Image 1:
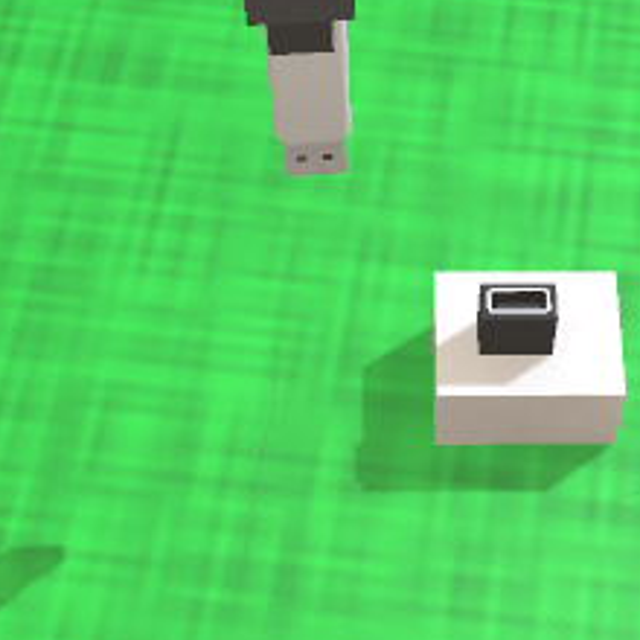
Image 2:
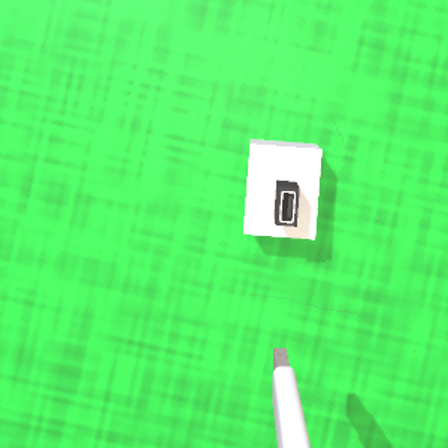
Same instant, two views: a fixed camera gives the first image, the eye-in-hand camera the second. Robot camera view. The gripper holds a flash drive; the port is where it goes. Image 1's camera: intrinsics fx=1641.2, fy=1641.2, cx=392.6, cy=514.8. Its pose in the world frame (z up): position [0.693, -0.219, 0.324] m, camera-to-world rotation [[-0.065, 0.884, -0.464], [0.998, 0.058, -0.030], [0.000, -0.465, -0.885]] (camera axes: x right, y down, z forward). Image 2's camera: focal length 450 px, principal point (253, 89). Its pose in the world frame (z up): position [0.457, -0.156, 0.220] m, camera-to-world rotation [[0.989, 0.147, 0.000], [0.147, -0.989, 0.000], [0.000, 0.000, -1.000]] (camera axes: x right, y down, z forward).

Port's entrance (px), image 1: (518, 300)
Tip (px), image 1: (315, 166)
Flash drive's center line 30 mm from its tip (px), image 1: (307, 66)
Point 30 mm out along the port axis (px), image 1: (528, 216)
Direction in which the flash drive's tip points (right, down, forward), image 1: [0.01, 0.42, 0.91]
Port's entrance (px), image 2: (287, 206)
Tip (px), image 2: (279, 364)
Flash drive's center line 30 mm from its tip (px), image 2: (290, 431)
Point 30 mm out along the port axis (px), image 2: (293, 227)
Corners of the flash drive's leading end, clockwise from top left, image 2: (273, 347), (286, 347), (286, 381), (273, 382)
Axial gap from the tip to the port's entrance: 42.9 mm
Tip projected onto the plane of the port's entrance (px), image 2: (274, 305)
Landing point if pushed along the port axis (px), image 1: (323, 291)

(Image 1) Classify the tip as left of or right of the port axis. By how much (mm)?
Left, 43.6 mm

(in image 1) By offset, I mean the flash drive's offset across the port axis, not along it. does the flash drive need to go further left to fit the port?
no

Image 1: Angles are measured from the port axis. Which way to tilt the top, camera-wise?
Away from the camera.

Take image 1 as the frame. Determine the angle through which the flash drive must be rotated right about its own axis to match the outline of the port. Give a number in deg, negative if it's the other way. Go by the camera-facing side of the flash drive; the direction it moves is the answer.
-4

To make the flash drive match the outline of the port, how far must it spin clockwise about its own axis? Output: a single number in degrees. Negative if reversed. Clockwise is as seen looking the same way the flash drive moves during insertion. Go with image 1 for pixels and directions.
+4

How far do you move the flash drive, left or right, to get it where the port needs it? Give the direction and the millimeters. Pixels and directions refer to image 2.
12.8 mm right

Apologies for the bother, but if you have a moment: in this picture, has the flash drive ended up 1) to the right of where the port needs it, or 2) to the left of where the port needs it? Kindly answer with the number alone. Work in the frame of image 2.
2
